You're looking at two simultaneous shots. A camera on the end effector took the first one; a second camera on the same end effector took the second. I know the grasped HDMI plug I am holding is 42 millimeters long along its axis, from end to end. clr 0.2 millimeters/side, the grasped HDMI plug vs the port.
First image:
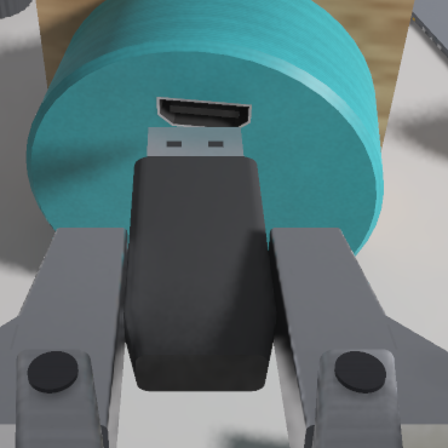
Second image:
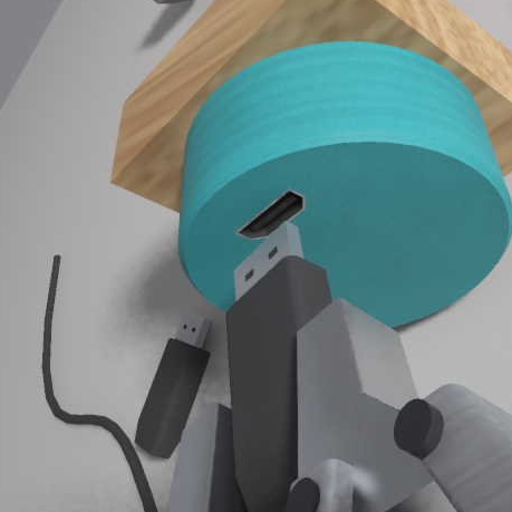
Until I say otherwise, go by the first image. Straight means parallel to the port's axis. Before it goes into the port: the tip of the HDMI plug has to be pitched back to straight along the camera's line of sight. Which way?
Toward the lens
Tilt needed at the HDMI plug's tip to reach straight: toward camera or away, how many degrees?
Toward, 3°
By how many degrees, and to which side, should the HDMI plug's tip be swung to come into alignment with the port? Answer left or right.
8 degrees, right
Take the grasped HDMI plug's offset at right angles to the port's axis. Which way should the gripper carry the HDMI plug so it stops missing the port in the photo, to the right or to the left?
It should carry it to the right.
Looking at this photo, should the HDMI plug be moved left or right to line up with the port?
It should be moved right.
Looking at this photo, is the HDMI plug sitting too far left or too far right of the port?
It's sitting too far left.
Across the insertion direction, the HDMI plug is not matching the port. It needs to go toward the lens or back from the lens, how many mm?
Back from the lens, 0.7 mm.
